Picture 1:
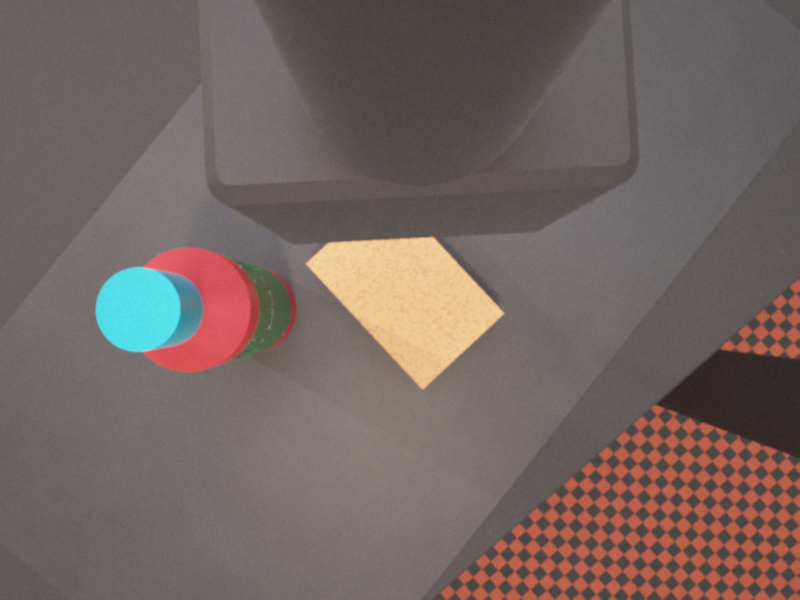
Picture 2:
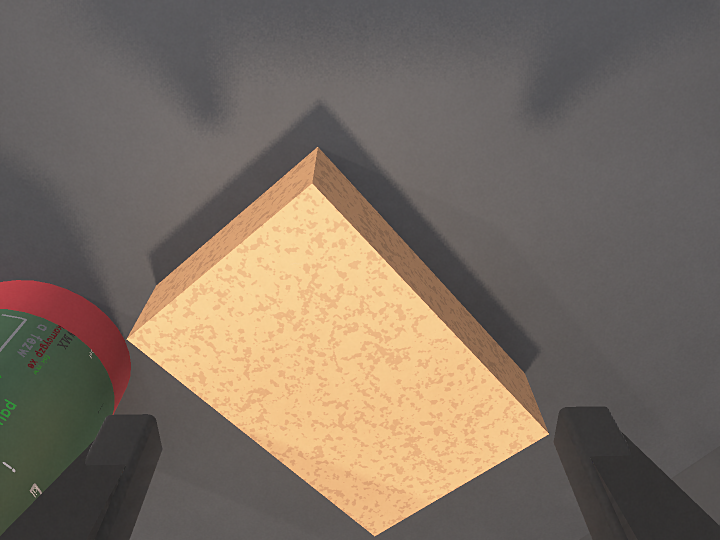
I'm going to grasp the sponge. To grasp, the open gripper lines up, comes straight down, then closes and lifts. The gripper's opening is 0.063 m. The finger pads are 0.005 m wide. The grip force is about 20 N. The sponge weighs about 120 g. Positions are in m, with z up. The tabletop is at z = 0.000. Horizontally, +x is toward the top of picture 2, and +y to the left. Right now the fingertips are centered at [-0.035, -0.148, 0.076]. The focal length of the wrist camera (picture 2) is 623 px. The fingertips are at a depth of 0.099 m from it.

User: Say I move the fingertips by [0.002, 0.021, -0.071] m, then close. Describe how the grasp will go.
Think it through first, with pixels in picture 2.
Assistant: Open fingertips: [153, 233] and [397, 230]
Their height above the table: 0.005 m
Way in: a finger hits the sponge at [405, 282].
Answer: A finger hits the sponge on the way in.

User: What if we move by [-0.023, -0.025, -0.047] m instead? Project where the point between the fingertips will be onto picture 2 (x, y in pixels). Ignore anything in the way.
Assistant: [458, 366]

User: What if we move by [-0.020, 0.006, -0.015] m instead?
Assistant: [326, 454]

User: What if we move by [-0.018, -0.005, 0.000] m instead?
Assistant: [388, 507]

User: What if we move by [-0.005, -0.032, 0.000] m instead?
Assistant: [554, 451]

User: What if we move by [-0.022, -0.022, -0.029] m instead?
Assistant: [457, 412]

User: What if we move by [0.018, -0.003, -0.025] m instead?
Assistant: [374, 256]

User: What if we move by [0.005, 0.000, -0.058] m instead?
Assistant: [355, 244]

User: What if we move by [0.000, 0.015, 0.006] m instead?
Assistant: [257, 458]
